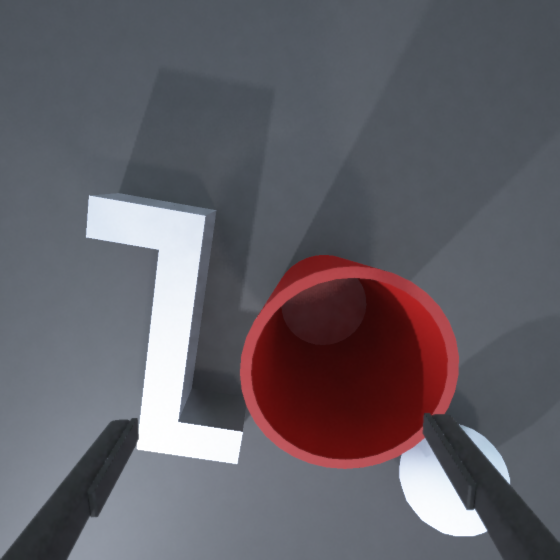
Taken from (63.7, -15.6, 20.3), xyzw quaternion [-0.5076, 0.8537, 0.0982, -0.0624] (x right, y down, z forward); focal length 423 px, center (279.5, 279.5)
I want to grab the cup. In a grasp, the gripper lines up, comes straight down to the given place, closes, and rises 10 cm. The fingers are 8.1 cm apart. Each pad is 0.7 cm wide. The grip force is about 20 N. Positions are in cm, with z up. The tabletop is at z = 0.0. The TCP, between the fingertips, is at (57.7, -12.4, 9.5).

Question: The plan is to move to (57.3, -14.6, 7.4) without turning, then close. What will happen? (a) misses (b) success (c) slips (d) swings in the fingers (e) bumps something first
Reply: b
